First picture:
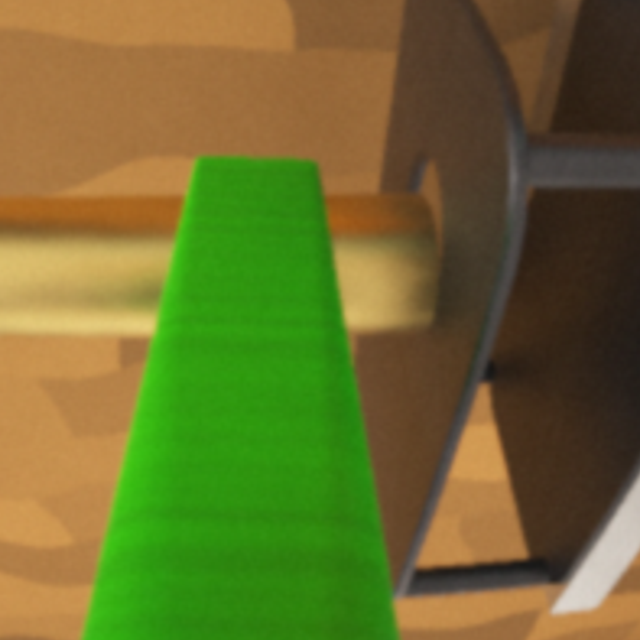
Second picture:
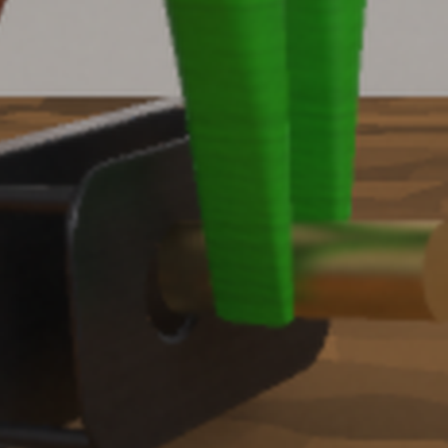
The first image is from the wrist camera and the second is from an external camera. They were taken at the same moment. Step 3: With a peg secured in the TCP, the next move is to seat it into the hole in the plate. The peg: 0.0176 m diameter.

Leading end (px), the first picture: (420, 262)
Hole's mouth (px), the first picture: (421, 230)
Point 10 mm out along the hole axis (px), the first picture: (344, 229)
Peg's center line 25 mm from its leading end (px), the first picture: (221, 266)
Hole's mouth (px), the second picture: (175, 287)
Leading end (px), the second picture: (183, 267)
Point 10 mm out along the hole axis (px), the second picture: (221, 290)
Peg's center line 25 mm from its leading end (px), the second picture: (299, 269)
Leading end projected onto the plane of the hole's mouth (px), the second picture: (181, 267)
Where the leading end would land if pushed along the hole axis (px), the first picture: (423, 262)
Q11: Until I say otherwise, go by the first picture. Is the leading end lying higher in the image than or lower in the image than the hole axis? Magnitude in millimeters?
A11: 4.1 mm lower
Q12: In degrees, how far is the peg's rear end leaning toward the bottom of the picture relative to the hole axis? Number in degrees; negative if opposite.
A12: 1
